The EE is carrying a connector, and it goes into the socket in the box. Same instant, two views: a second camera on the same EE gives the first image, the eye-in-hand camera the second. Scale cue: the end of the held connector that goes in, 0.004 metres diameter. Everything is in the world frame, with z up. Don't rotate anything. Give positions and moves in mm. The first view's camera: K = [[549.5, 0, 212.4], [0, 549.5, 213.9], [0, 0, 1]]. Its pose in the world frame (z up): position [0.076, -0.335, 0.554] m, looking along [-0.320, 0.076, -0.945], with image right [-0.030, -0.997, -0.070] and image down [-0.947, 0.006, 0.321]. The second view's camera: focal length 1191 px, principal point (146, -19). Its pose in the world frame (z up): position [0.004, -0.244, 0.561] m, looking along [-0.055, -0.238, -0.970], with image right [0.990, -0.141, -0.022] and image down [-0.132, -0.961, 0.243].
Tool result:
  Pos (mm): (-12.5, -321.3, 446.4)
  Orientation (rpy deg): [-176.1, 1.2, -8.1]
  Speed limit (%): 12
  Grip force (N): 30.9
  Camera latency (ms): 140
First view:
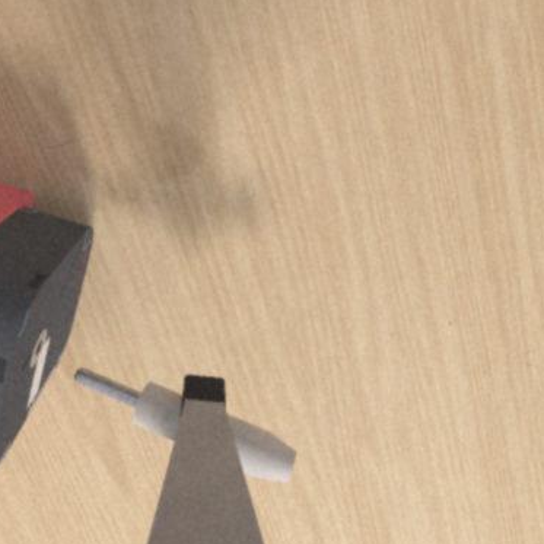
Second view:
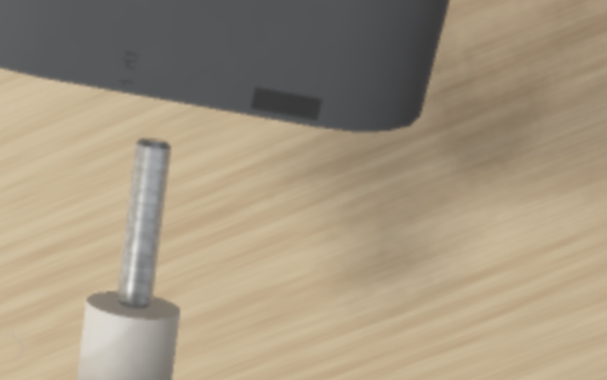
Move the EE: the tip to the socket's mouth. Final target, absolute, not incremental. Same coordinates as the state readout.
(-6.9, -311.3, 443.8)
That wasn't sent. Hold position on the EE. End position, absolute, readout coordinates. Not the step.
(-12.5, -321.3, 446.4)
